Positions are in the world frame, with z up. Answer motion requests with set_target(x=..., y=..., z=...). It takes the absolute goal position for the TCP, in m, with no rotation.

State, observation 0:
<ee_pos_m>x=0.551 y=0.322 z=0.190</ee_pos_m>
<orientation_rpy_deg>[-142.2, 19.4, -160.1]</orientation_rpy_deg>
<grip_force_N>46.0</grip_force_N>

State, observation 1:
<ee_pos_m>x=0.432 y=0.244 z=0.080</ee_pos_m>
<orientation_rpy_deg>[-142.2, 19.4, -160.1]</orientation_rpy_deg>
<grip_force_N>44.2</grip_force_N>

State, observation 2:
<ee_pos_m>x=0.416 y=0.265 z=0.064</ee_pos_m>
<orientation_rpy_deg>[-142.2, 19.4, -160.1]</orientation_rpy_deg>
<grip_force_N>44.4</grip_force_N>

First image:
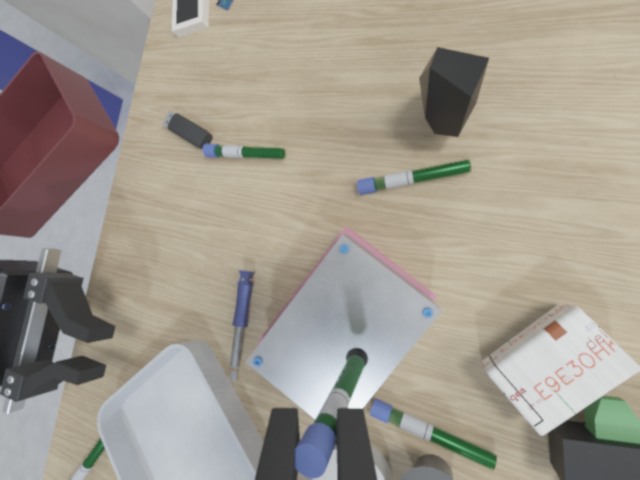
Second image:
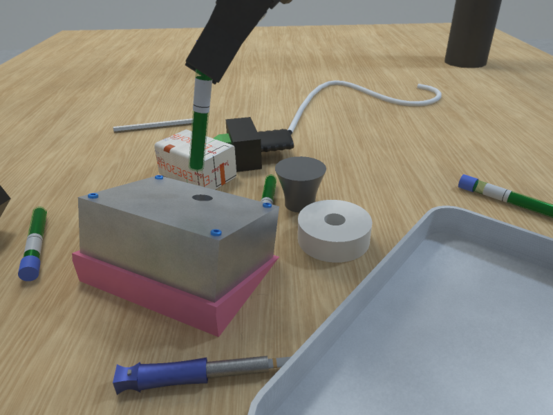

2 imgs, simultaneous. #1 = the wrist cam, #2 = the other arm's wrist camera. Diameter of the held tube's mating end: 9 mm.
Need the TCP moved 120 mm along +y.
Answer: set_target(x=0.416, y=0.385, z=0.064)
